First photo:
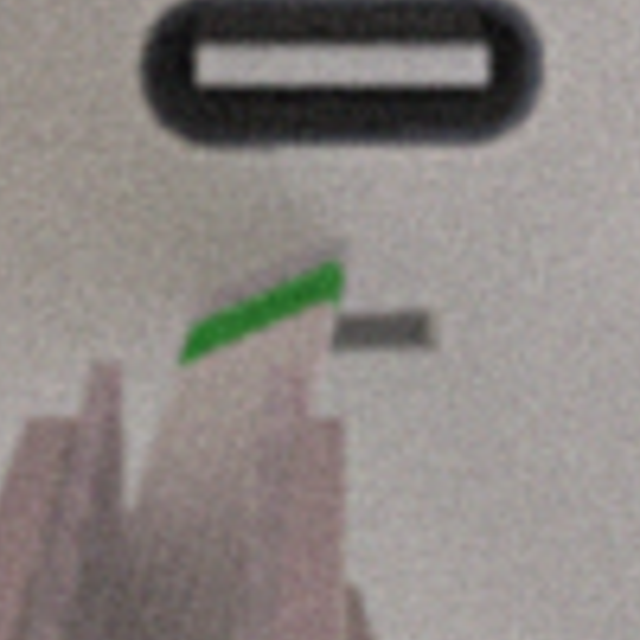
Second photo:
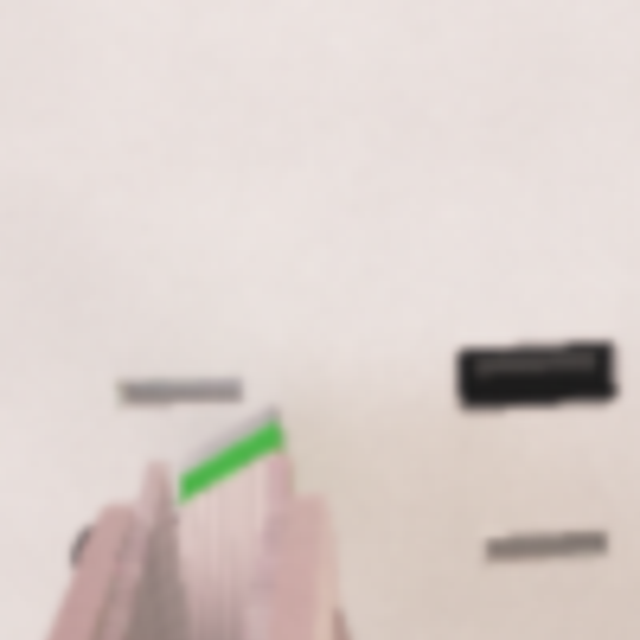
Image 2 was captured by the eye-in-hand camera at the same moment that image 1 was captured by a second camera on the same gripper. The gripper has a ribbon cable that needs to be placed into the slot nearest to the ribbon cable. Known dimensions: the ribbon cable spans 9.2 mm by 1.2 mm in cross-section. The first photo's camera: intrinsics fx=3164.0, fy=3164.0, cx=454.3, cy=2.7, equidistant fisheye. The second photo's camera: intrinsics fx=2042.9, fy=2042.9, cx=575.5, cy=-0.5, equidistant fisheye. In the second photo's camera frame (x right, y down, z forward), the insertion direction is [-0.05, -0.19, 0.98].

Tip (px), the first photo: x=274, y=275
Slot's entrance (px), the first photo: x=342, y=332
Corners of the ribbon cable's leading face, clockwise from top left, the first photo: x=198, y=299, x=342, y=234, x=351, y=251, x=208, y=316
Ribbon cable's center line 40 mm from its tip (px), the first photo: x=186, y=583
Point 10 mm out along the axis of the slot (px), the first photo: x=348, y=392
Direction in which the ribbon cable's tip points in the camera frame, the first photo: [0.05, -0.27, 0.96]
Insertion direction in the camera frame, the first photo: [-0.07, -0.23, 0.97]
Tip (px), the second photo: x=231, y=436
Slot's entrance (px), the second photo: x=181, y=393
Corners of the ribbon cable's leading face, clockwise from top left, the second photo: x=180, y=458, x=275, y=402, x=282, y=414, x=188, y=469
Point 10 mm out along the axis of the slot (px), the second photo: x=164, y=441
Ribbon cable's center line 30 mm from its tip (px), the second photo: x=229, y=587
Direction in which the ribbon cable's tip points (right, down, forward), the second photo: [-0.15, -0.14, 0.98]
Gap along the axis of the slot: 0.0007 m
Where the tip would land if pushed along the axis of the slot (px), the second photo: x=232, y=432
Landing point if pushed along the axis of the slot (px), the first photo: x=274, y=271
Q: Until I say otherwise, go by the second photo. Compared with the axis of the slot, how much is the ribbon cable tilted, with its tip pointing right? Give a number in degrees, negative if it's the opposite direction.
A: -5
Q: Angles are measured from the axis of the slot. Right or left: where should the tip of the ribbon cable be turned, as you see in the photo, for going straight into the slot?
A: right
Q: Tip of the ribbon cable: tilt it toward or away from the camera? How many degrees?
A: Toward, 4°
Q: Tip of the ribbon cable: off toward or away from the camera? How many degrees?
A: Away, 4°
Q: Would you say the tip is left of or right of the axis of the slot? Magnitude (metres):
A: Right, 0.0050 m
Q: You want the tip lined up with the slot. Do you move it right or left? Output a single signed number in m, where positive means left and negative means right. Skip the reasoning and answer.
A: 0.0050
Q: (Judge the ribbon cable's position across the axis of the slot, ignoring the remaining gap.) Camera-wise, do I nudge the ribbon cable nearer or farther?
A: nearer
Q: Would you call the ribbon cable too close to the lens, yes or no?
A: No
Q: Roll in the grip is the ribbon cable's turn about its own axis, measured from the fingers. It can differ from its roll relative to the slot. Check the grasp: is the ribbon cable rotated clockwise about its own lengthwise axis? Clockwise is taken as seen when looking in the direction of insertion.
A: No
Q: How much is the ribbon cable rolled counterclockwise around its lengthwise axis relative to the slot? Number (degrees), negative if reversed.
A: 27
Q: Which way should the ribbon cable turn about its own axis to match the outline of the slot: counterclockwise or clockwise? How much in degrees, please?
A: Clockwise, 27°
